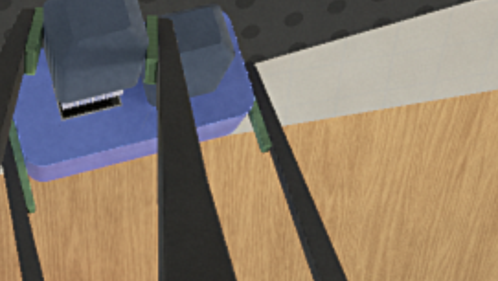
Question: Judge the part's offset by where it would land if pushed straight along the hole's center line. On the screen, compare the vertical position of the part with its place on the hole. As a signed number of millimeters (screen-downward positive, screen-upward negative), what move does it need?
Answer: -2.1 mm
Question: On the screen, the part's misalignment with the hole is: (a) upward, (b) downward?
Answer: (b) downward
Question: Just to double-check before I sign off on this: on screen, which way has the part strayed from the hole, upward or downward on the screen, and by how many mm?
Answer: Downward, 2.1 mm
